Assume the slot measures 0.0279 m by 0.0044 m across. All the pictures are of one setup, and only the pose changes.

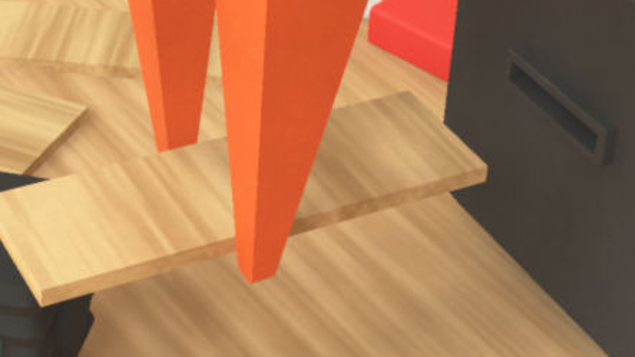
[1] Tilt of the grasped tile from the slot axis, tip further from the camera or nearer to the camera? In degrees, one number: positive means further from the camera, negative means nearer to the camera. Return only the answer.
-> 0.0

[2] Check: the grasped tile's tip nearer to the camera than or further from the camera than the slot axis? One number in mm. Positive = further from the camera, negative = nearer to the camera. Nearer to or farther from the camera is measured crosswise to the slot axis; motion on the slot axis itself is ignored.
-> 0.0

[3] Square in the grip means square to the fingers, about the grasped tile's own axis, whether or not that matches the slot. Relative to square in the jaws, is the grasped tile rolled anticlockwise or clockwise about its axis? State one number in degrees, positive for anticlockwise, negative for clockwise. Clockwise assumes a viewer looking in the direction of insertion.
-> 0.0

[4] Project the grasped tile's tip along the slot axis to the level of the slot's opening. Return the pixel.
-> (551,106)

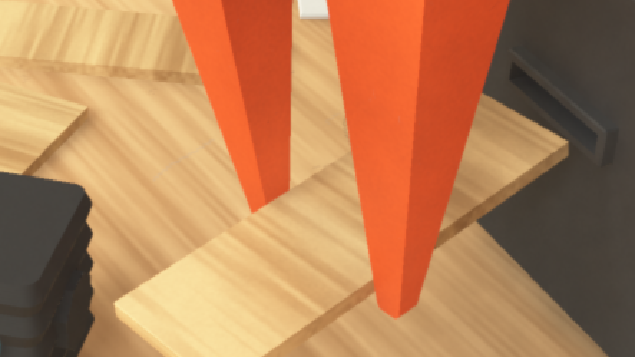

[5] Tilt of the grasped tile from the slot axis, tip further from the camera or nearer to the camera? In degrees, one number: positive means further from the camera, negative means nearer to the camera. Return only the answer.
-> 6.2

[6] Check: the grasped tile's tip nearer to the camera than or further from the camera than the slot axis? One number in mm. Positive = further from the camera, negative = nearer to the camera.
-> 0.0

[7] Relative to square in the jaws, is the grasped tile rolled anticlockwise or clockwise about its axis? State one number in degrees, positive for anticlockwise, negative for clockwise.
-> 0.0

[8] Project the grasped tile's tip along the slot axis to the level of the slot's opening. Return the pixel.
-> (551,106)

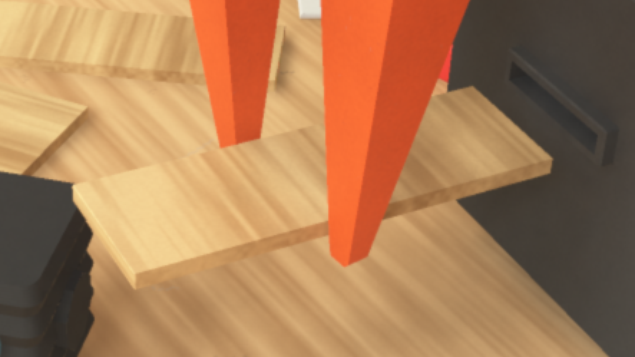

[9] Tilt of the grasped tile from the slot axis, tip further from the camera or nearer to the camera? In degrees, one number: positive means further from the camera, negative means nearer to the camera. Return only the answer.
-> 0.6

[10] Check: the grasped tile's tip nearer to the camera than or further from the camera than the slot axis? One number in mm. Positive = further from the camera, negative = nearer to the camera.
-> 5.4

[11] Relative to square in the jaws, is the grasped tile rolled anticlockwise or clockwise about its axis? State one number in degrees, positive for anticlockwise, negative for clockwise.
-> -0.1

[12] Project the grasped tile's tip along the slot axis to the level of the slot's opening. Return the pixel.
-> (539,120)

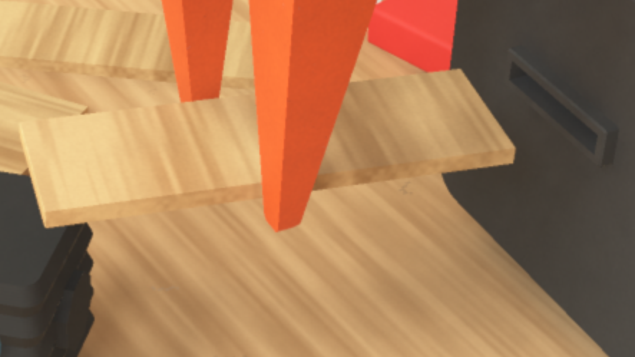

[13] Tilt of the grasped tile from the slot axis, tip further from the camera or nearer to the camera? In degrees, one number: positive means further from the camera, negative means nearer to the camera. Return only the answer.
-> -9.0

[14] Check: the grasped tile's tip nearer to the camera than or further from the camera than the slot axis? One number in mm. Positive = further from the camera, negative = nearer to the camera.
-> -2.7

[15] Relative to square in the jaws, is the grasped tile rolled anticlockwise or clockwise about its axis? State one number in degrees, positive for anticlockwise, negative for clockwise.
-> 0.0

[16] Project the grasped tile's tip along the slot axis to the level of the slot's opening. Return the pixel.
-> (557,95)
